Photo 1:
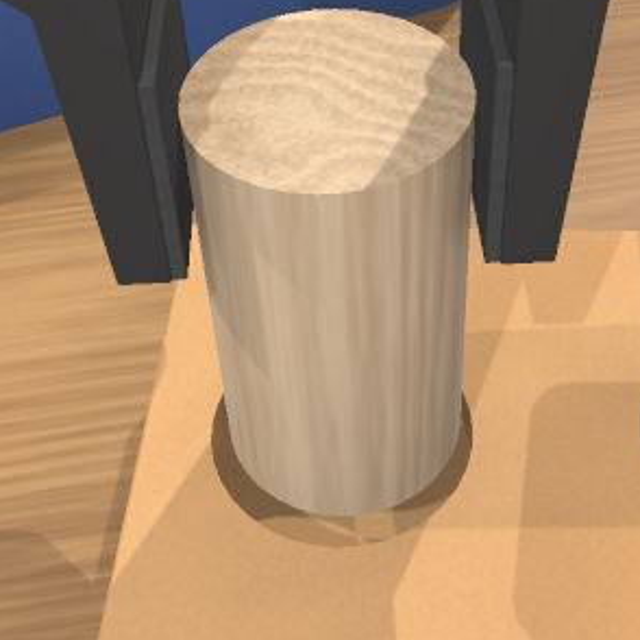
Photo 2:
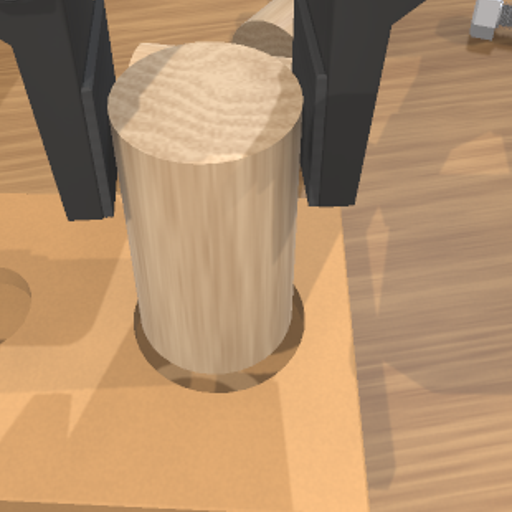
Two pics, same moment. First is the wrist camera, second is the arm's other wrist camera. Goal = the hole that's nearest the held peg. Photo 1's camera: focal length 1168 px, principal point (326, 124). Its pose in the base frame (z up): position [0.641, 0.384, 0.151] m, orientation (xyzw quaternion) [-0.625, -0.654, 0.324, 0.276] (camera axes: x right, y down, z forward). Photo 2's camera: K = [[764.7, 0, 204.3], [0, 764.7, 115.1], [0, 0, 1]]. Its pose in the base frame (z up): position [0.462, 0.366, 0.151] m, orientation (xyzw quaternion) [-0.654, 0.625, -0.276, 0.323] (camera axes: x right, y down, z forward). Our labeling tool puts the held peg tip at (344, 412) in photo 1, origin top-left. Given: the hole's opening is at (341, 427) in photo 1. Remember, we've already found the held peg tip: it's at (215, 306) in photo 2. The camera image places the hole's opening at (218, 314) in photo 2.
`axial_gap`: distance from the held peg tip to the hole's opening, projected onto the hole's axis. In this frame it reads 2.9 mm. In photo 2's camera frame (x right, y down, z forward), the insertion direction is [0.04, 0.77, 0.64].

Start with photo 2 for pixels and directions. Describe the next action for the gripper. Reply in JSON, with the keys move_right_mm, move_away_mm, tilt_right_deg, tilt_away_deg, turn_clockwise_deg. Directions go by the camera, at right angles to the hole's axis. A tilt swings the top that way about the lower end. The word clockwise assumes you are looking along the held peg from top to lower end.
{"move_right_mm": 0.5, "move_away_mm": 0.1, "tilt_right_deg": 0, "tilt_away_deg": 0, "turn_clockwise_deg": 0}
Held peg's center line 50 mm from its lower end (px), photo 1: (327, 102)
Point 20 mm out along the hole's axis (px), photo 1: (335, 323)
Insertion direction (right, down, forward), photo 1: [0.04, 0.77, 0.64]
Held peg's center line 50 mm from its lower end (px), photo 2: (205, 103)
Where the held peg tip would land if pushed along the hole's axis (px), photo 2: (216, 315)
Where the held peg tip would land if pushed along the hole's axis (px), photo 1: (345, 426)

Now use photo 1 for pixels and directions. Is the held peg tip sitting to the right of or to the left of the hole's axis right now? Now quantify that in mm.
Right, 0.5 mm
